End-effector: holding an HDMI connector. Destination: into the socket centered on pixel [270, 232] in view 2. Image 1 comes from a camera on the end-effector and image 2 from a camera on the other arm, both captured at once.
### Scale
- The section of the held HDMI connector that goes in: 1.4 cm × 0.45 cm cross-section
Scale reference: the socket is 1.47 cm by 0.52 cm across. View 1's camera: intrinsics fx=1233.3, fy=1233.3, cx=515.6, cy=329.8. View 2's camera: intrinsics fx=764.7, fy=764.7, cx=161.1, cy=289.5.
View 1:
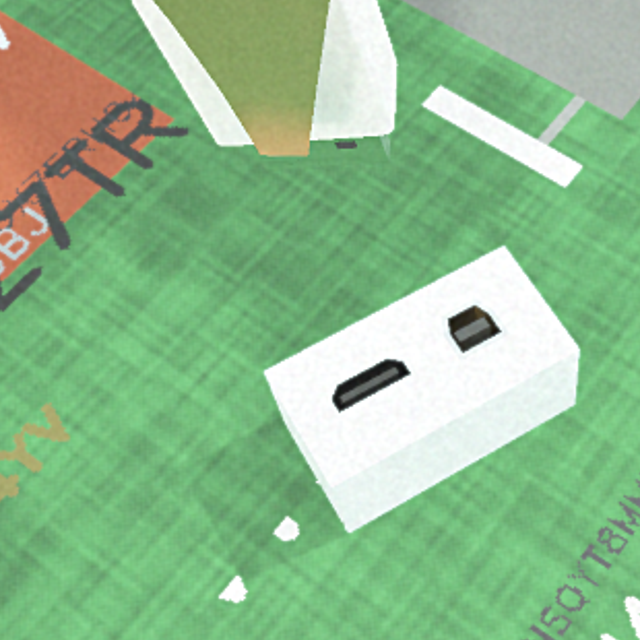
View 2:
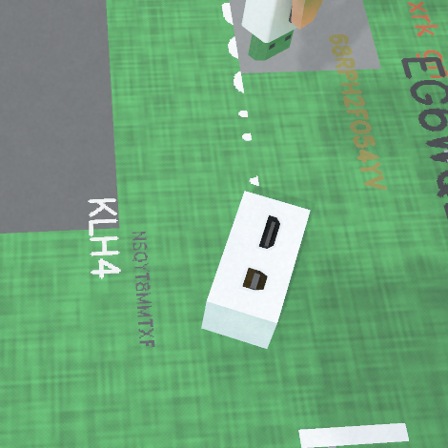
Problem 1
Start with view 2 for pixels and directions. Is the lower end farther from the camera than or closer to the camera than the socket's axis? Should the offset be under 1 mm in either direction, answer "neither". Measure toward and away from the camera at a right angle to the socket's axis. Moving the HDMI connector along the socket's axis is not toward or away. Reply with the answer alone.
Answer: Farther

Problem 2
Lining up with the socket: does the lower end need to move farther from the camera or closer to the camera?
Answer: Closer

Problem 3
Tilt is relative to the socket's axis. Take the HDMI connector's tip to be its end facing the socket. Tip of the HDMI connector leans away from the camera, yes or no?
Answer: No

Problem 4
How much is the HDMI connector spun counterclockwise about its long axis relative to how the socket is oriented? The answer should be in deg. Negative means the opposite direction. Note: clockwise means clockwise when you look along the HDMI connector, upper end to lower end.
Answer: -31.7
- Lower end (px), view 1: [329, 150]
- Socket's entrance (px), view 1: [368, 382]
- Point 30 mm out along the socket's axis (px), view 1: [347, 297]
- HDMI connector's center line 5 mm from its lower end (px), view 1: [317, 125]
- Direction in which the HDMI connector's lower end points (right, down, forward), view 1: [0.11, 0.42, 0.90]
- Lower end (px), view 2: [271, 50]
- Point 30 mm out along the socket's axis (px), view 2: [284, 186]
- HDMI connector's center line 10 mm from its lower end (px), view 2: [278, 19]
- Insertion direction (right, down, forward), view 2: [-0.04, 0.46, 0.89]
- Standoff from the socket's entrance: 8.54 cm
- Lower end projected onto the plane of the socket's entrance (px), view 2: [234, 217]
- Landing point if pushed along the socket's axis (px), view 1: [398, 452]

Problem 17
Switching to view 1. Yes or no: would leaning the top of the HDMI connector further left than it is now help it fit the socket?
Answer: no
